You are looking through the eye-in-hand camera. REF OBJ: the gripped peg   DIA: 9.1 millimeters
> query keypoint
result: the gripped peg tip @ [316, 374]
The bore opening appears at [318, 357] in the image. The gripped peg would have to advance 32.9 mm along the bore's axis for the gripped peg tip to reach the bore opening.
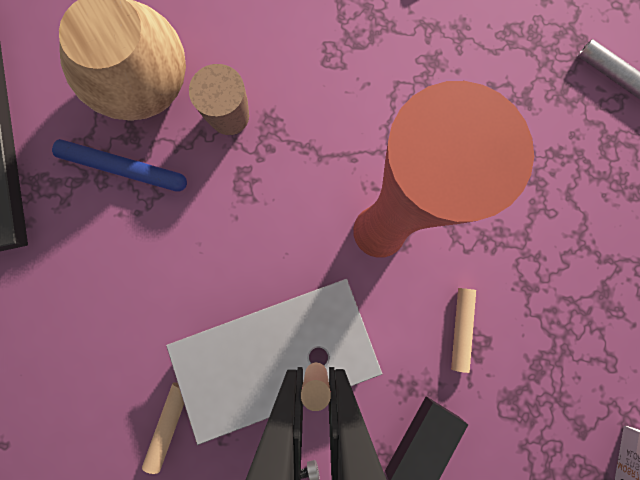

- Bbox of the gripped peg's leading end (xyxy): [305, 362, 327, 385]
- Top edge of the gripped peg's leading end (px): [316, 362]
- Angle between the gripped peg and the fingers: 31 deg
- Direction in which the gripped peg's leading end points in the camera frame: [-0.01, 0.16, 0.99]
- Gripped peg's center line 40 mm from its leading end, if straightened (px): [316, 398]
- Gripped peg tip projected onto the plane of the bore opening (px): [316, 361]
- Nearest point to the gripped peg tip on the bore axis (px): [318, 369]

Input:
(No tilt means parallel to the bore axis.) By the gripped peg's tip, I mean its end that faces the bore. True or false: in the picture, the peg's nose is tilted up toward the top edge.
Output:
False

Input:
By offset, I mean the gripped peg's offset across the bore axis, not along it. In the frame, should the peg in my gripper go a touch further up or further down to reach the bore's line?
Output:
up

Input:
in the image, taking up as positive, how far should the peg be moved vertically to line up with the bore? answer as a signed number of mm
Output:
+1.8 mm

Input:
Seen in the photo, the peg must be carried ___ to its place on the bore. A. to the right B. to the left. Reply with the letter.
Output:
A

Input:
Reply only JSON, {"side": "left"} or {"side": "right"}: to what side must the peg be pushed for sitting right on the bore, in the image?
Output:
{"side": "right"}
